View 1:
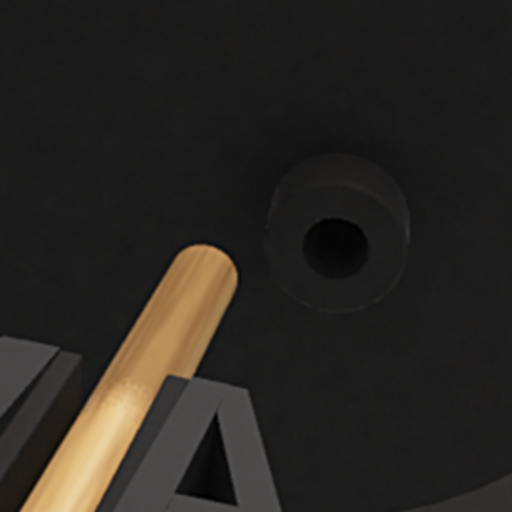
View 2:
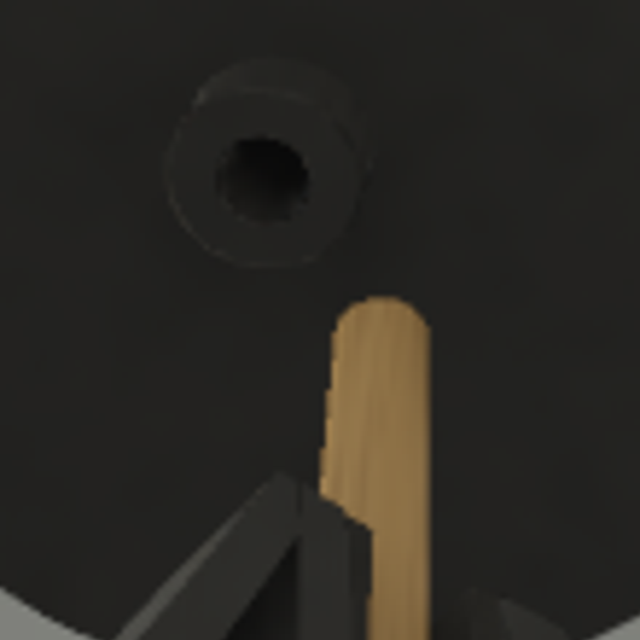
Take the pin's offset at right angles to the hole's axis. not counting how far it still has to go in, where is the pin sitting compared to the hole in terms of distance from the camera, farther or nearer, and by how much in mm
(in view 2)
farther, 3.6 mm

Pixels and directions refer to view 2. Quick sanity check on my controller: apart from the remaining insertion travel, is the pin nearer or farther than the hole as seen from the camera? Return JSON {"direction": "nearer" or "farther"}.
{"direction": "farther"}

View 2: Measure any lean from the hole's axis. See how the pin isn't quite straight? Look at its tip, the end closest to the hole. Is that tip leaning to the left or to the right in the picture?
Left

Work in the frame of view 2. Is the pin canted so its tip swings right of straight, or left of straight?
Left

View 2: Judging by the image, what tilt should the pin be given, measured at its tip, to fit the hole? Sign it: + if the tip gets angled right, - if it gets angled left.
5°

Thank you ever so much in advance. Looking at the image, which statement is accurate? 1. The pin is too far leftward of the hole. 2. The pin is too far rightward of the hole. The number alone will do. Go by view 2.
2

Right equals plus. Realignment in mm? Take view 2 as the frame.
-10.0 mm

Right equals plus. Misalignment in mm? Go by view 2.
10.0 mm

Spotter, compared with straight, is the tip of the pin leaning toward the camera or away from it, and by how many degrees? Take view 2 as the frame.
Toward the camera, 3°

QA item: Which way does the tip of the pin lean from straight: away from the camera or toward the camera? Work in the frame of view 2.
The tip leans 3° toward the camera.

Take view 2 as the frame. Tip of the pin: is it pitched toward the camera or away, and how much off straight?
Toward, 3°
